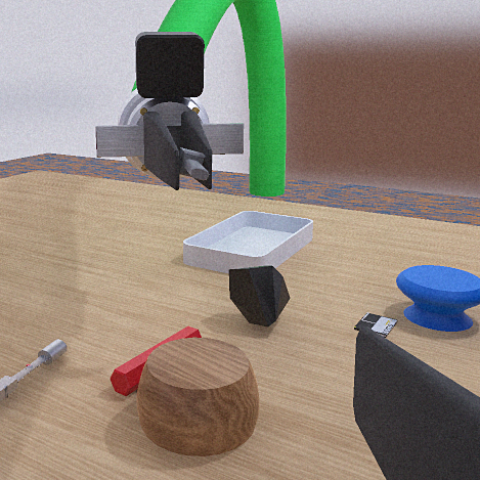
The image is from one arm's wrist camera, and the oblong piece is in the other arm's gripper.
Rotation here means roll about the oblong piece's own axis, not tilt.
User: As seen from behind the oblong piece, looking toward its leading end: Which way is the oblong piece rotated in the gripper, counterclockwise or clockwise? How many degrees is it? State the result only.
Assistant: Counterclockwise, 16 degrees
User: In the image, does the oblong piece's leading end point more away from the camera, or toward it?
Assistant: Toward
